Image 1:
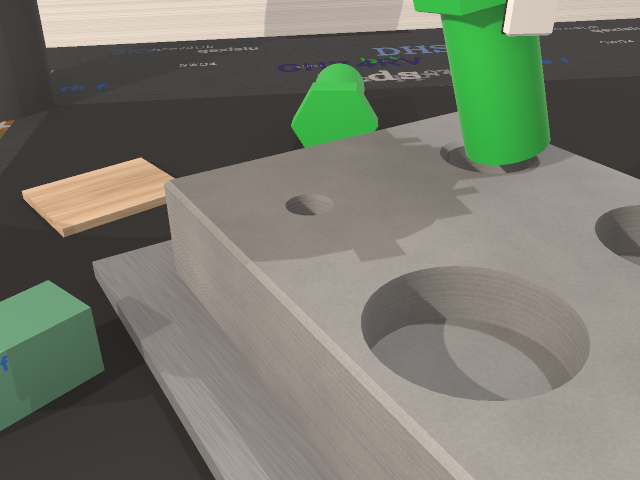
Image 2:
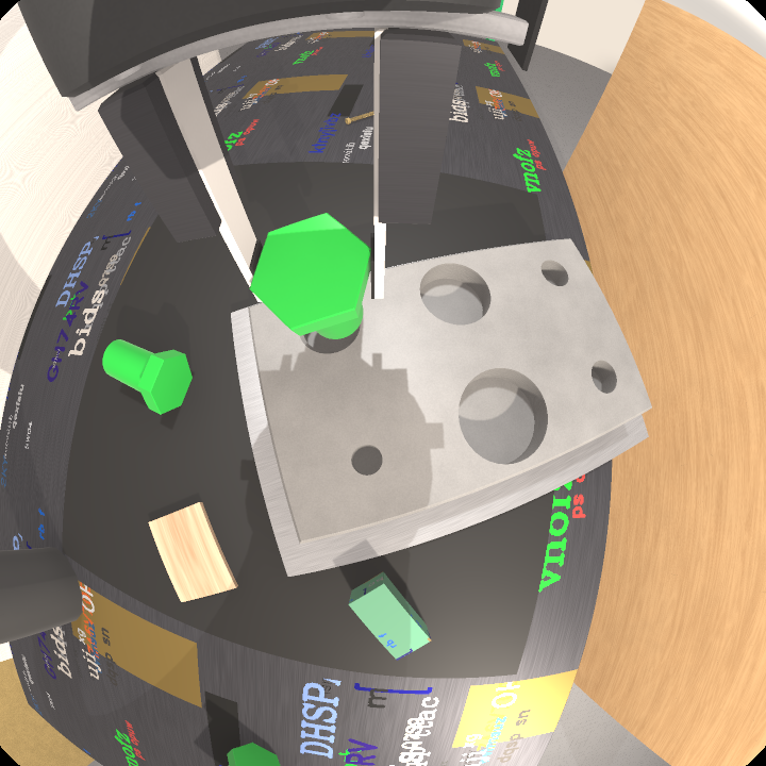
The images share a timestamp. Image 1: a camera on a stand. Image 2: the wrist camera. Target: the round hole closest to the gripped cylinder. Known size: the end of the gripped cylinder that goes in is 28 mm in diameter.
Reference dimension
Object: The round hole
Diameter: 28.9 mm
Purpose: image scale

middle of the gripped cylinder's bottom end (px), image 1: (507, 144)
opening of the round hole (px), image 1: (487, 154)
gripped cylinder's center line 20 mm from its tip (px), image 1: (499, 89)
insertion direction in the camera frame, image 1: [0.02, 0.87, 0.48]
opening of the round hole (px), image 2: (328, 324)
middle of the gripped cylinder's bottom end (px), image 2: (336, 312)
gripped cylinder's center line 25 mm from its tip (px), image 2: (328, 299)
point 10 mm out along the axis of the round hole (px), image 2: (326, 315)
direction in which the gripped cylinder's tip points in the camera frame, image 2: [0.00, 0.02, 1.00]
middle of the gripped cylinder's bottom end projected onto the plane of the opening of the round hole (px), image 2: (337, 316)
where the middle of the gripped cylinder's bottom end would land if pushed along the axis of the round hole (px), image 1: (505, 157)
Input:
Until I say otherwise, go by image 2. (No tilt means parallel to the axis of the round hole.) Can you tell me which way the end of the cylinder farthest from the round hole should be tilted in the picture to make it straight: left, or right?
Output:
Right
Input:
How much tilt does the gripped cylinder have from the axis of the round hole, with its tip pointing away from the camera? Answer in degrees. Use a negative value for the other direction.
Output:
+14
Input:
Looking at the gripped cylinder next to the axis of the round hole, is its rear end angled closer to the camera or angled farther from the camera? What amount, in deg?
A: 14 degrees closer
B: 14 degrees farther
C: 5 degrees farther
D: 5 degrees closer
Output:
A
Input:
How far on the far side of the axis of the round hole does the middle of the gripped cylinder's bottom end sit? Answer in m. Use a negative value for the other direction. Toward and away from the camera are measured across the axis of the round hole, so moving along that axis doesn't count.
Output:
+0.0032
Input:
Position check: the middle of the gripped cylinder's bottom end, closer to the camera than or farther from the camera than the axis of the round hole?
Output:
farther
